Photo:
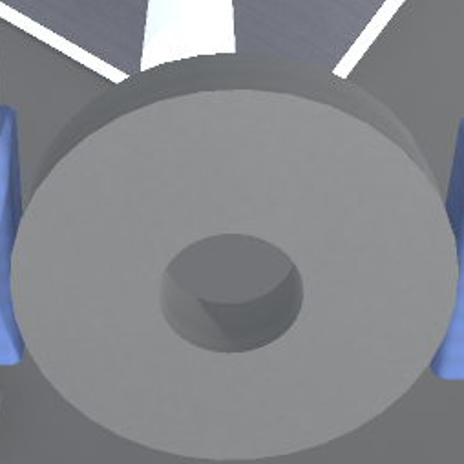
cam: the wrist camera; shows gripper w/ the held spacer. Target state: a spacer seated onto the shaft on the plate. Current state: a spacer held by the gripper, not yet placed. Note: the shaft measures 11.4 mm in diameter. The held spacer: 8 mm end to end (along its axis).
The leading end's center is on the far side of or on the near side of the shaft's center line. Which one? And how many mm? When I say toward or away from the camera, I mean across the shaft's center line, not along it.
Far side, 0.5 mm
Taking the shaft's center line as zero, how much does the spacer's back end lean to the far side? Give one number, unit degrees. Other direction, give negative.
0.4
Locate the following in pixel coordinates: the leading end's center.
[228, 248]
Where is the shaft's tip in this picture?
[188, 75]
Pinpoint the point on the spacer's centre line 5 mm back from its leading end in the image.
[230, 278]
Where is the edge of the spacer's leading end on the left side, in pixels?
[23, 249]
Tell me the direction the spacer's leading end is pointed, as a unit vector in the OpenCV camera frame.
[0.06, -0.56, 0.82]
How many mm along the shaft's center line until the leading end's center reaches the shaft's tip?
38.3 mm
